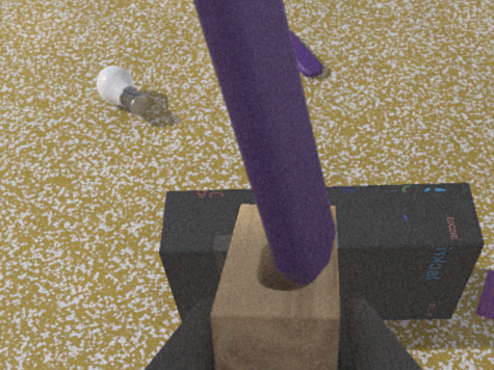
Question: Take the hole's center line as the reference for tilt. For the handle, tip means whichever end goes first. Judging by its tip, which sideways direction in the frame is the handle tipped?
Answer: Right
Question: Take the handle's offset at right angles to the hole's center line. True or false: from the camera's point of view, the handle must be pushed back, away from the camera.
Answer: True
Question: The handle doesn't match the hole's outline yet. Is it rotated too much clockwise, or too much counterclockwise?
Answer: It's rotated too much clockwise.
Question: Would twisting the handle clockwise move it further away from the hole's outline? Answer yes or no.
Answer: Yes
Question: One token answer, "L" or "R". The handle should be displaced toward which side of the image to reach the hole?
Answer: L
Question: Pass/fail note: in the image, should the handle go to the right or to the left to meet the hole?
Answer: To the left
